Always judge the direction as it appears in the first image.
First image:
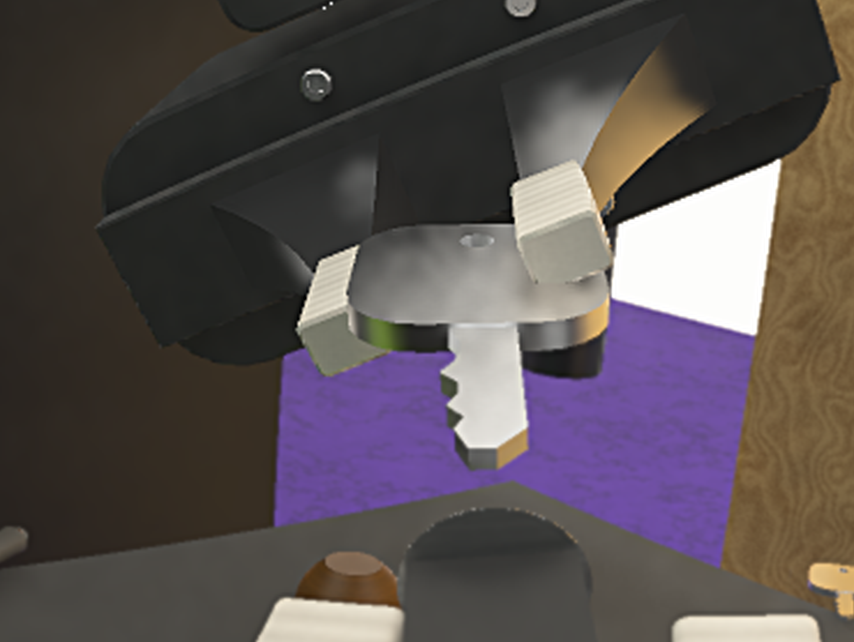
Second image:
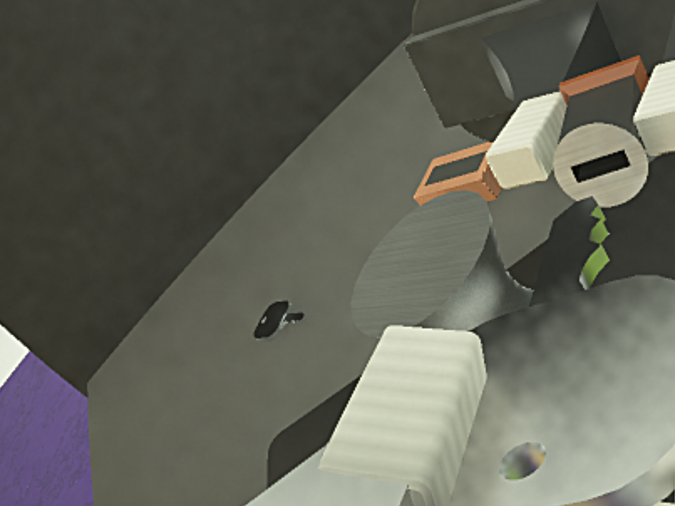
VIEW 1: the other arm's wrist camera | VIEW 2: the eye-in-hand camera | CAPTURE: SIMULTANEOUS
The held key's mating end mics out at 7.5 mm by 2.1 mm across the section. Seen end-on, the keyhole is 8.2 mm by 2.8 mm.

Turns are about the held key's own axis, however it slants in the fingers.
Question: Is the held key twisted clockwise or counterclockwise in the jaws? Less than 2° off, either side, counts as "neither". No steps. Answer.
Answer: clockwise
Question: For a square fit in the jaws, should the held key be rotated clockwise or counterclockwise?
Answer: counterclockwise
